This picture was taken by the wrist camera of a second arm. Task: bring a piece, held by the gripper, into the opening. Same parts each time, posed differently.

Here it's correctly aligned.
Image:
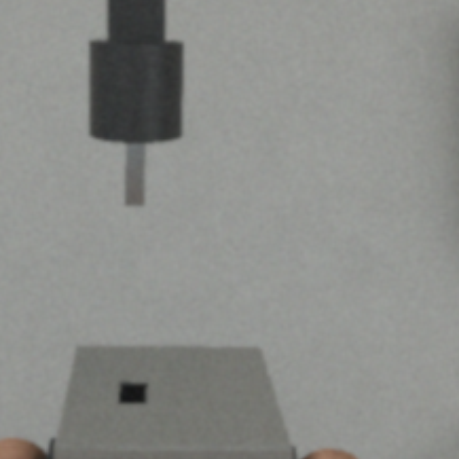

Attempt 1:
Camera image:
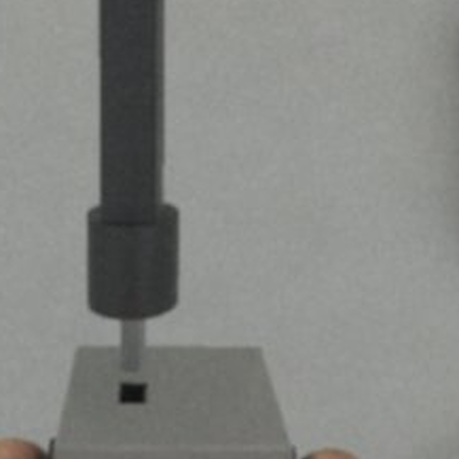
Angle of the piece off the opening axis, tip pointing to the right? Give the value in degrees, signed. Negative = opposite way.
+1

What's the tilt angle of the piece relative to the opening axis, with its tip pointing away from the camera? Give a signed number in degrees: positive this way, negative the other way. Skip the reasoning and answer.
0

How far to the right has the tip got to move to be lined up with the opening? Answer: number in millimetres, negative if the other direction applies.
0.0

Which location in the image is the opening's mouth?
x=133, y=392

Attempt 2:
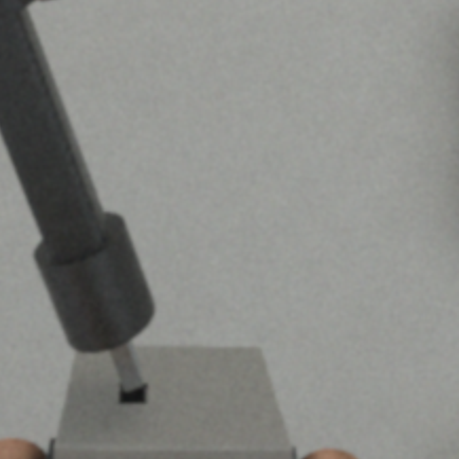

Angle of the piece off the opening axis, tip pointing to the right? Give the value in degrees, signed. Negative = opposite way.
+19

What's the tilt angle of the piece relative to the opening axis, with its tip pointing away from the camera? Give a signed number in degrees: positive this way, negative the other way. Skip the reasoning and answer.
+7

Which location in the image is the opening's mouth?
x=133, y=392

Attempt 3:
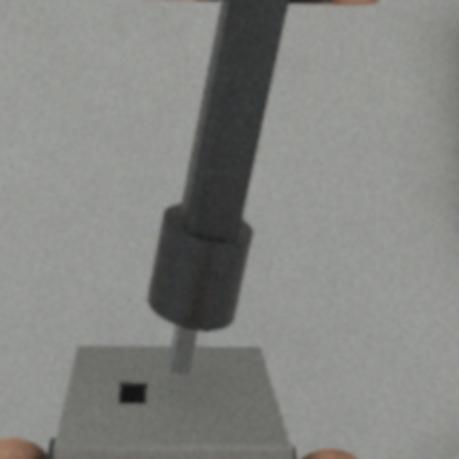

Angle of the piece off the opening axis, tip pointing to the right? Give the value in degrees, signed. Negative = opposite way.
-10

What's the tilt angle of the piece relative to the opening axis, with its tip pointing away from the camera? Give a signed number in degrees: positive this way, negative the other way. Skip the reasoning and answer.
+4

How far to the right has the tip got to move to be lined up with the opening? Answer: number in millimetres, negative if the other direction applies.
-6.6

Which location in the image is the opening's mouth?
x=133, y=392

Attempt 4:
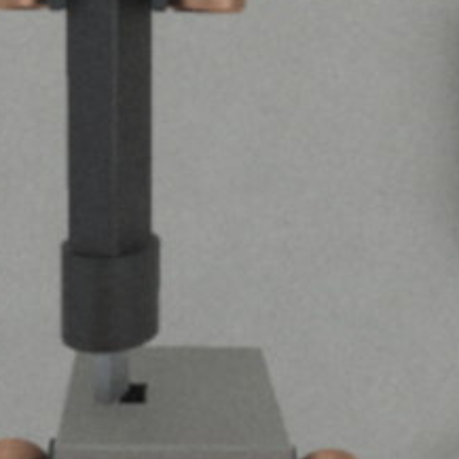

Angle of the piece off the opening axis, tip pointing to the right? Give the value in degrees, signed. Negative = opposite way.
+1

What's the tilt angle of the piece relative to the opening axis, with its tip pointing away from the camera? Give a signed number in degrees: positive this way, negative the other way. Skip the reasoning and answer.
0

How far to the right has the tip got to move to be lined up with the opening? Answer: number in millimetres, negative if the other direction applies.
+3.1

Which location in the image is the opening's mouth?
x=133, y=392

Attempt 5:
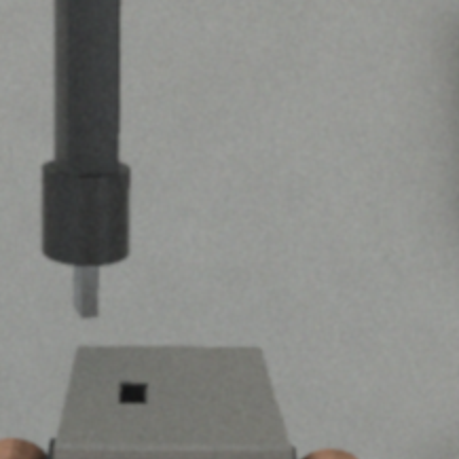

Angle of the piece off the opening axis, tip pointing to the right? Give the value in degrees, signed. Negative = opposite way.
0

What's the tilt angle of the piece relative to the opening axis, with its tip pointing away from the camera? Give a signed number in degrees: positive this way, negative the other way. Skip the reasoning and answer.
0

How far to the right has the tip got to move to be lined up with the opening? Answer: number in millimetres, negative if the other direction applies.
+7.2

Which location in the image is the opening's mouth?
x=133, y=392

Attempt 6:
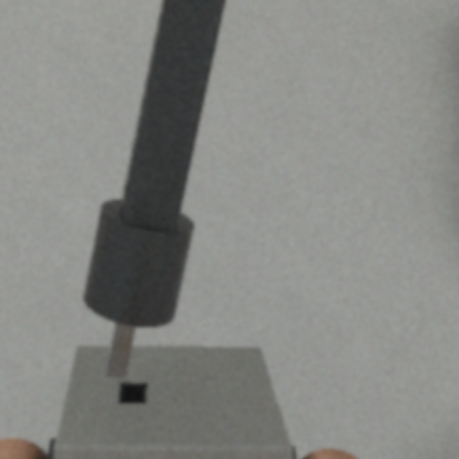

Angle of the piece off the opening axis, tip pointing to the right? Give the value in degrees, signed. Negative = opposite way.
-11

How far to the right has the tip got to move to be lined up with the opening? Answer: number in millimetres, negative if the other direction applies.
+2.5

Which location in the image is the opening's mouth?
x=133, y=392

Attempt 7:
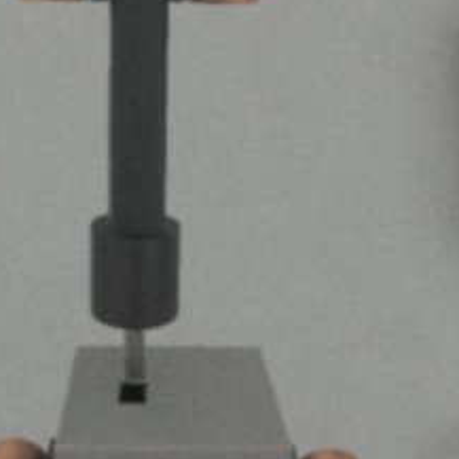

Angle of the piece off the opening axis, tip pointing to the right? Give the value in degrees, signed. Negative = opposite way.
0

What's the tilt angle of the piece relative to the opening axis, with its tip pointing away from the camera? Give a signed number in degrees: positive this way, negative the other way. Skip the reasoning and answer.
0

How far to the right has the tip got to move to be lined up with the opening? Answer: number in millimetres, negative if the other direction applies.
-0.1

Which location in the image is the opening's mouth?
x=133, y=392
